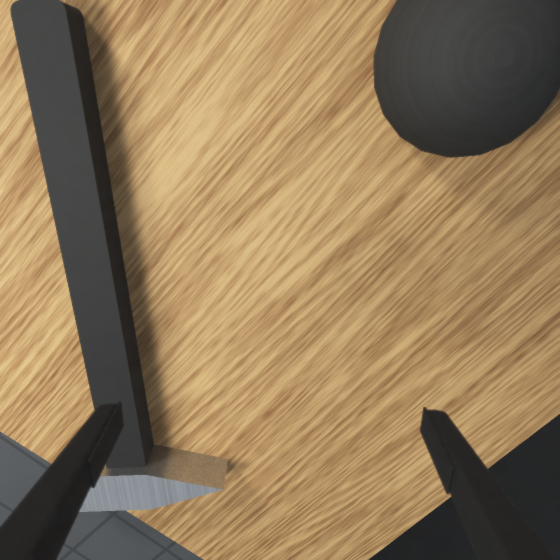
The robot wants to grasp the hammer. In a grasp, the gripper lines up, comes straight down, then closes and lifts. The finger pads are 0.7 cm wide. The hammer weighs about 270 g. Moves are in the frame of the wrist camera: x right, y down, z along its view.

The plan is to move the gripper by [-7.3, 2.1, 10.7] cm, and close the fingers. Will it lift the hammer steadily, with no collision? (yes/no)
yes

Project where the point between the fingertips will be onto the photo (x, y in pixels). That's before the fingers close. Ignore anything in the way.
[121, 397]

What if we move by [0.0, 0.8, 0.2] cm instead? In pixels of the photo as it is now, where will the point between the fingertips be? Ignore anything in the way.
[272, 445]

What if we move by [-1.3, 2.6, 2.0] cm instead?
[228, 484]

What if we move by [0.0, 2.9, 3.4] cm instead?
[274, 477]
